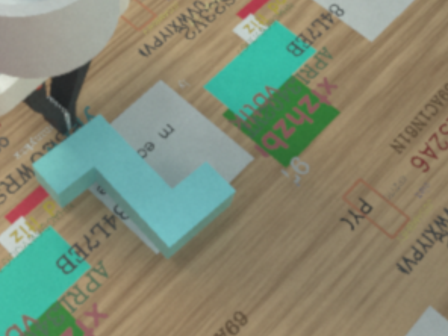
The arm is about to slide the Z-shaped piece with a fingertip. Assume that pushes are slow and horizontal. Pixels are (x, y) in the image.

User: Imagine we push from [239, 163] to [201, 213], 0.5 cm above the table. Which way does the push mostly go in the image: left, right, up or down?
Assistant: down

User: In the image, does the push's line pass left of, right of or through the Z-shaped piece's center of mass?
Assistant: Right of it

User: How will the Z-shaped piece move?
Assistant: It slides, and turns clockwise by about 20° (seen from above).
